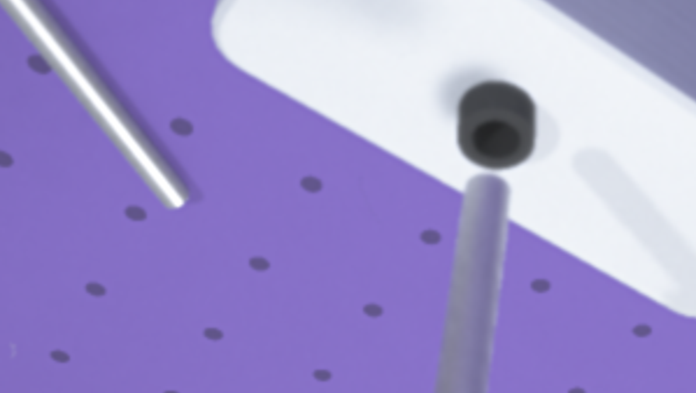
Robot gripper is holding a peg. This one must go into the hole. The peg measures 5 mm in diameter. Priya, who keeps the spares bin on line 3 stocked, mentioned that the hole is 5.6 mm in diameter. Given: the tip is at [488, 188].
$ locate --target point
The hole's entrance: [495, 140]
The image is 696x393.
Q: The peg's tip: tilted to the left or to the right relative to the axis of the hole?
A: Right
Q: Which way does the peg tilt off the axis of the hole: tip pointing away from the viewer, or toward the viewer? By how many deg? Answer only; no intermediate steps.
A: 3° toward
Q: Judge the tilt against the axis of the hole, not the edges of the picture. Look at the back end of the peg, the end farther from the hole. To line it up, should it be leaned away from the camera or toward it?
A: Toward it
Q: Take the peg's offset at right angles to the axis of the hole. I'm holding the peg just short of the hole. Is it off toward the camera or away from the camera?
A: It's off toward the camera.
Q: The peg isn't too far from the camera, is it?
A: No, it isn't.
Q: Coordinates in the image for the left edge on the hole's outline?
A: [471, 138]
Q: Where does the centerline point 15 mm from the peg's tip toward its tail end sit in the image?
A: [473, 298]
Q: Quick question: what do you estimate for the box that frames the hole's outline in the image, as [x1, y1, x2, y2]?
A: [471, 121, 520, 159]
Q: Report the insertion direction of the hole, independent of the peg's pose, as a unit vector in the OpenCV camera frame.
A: [0.01, -0.81, 0.59]
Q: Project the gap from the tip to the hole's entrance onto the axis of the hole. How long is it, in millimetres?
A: 14.3 mm
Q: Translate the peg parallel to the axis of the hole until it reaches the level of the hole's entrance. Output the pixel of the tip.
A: [493, 99]
